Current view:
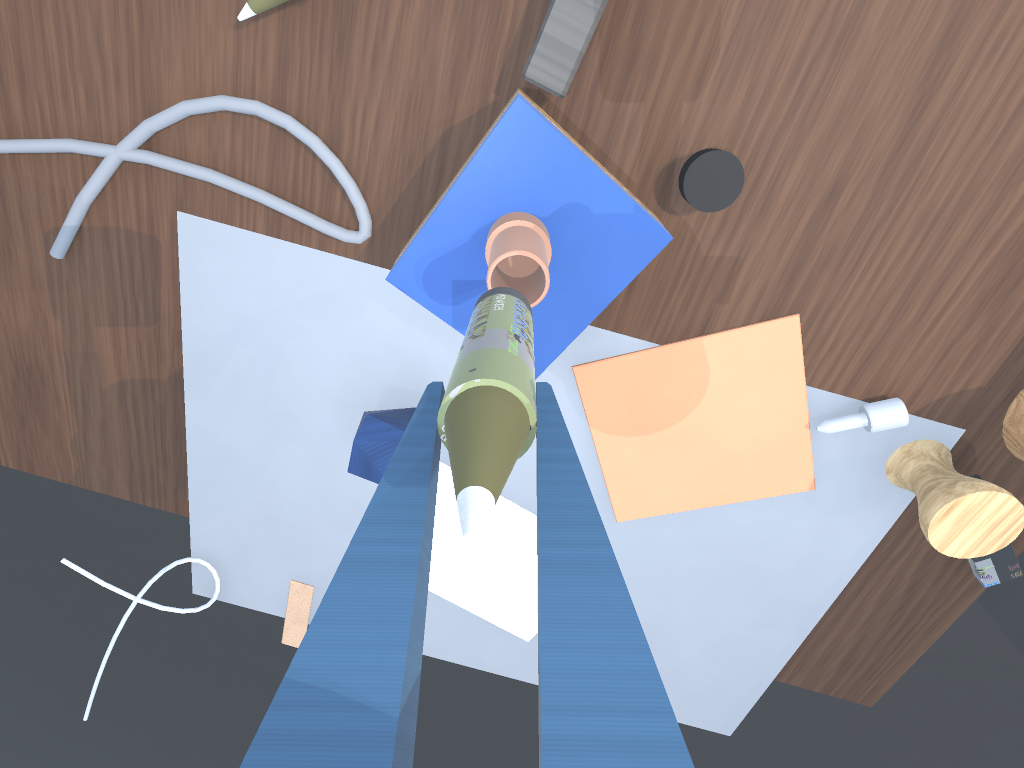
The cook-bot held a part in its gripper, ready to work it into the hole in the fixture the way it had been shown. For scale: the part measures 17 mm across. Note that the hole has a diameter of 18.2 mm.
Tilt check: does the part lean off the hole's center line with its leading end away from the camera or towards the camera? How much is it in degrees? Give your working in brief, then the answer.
Leading end at (503, 315)
50 mm back along its center line: (493, 380)
If it were straight, that would be at (496, 413)
The difference has a component of 31.1 px towards the camera
At about 4.07 px/mm, that's 31.1 / 4.07 = 7.6 mm
Its tail end leans asin(7.6 / 50) = 9° that way, so its leading end points away from the camera
So: Away, 9 degrees

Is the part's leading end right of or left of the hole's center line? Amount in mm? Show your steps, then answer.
Leading end at (503, 315), hole at (518, 281)
Gap along the axis ≈ 26.5 mm
Pushed straight in, it lands at (505, 282)
Its miss has a component of 13.0 px left
Scale that way ≈ 3.04 px/mm
Offset = 13.0 / 3.04 = 4.3 mm
So: Left, 4.3 mm

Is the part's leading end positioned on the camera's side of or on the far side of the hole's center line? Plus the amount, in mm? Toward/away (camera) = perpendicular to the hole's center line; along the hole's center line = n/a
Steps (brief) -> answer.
Leading end at (503, 315), hole at (518, 281)
Gap along the axis ≈ 26.5 mm
Pushed straight in, it lands at (505, 282)
Its miss has a component of 0.6 px away from the camera
Scale that way ≈ 2.89 px/mm
Offset = 0.6 / 2.89 = 0.2 mm
So: Far side, 0.2 mm

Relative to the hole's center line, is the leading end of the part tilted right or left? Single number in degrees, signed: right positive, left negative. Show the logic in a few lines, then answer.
Leading end at (503, 315)
50 mm back along its center line: (493, 380)
If it were straight, that would be at (496, 413)
The difference has a component of 4.1 px left
At about 4.84 px/mm, that's 4.1 / 4.84 = 0.8 mm
Its tail end leans asin(0.8 / 50) = 1° that way, so its leading end points right
So: 1
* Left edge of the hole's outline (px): (490, 280)
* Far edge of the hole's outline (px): (517, 307)
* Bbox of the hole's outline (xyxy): [490, 255, 545, 307]
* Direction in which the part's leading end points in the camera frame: [0.02, -0.38, 0.92]
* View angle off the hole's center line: 21 degrees
